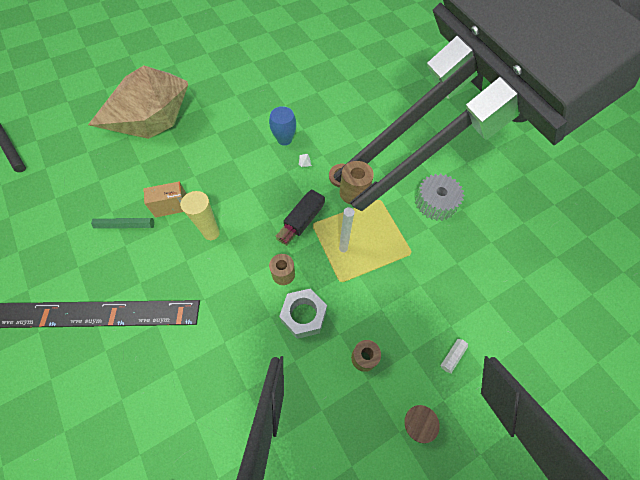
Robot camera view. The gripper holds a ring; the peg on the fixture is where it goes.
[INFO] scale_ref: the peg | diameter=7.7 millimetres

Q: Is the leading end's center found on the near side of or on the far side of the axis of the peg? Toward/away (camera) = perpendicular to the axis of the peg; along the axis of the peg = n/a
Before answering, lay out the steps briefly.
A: Leading end at (354, 193), peg at (349, 212)
Gap along the axis ≈ 22.0 mm
Pushed straight on, it lands at (351, 210)
Its miss has a component of 1.5 px to the far side
Scale that way ≈ 1.18 px/mm
Offset = 1.5 / 1.18 = 1.3 mm
So: far side

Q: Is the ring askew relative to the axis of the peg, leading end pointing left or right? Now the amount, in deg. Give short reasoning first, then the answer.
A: Leading end at (354, 193)
20 mm back along its center line: (357, 173)
If it were straight, that would be at (357, 174)
The difference has a component of 0.5 px right
At about 1.62 px/mm, that's 0.5 / 1.62 = 0.3 mm
Its upper end leans asin(0.3 / 20) = 1° that way, so its leading end points left
So: 1° left
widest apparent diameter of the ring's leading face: 29 px
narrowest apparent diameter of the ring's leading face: 24 px
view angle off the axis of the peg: 32°
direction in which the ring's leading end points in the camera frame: [-0.04, 0.46, 0.88]
